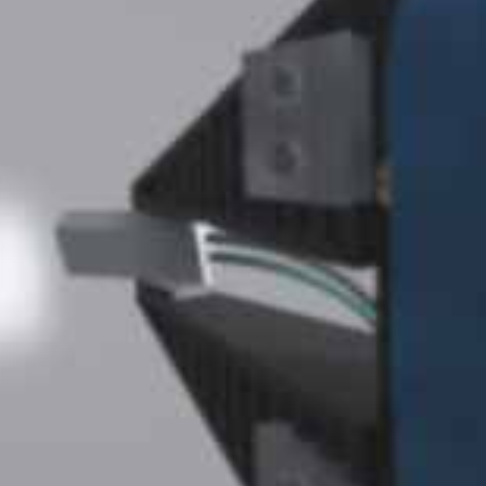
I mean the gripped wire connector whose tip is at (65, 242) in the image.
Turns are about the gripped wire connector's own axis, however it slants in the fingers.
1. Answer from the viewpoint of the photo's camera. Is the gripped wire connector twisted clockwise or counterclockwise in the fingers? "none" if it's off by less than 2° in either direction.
counterclockwise
